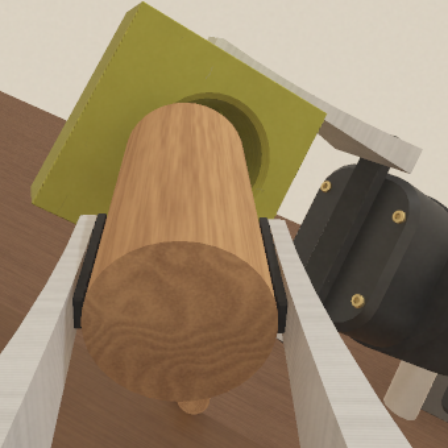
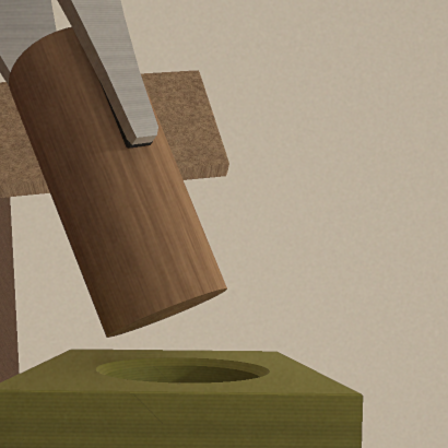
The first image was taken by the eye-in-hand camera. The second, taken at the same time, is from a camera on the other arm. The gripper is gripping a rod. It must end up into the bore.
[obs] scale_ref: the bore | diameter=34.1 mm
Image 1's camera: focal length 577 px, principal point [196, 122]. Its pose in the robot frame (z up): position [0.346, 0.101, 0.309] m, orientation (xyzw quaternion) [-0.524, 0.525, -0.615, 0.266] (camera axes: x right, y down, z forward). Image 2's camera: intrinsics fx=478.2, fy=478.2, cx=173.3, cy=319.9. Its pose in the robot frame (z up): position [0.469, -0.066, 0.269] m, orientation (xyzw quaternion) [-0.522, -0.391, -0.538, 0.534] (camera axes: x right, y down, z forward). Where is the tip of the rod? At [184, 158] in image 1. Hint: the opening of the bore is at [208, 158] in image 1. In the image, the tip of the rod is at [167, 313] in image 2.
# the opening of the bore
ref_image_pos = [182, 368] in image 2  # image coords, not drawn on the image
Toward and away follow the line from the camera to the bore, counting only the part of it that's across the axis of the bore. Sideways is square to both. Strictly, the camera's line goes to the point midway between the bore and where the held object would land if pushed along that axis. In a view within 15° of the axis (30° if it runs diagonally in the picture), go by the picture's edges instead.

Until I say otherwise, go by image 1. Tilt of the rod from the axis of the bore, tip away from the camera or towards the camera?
Away

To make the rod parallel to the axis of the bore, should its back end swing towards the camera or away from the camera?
Away

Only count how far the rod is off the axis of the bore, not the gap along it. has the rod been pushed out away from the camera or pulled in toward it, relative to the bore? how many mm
pulled in toward the camera, 10.2 mm
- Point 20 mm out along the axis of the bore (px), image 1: [233, 168]
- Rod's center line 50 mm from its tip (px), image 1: [181, 273]
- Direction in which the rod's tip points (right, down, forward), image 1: [-0.01, -0.35, 0.94]
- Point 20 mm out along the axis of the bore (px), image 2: [183, 276]
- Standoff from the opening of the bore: 11.6 mm
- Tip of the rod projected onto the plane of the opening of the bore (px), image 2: [166, 362]
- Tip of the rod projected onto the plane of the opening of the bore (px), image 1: [173, 153]

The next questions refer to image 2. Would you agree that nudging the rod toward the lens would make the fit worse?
No

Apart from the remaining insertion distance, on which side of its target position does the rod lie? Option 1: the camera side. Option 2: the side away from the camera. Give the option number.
2
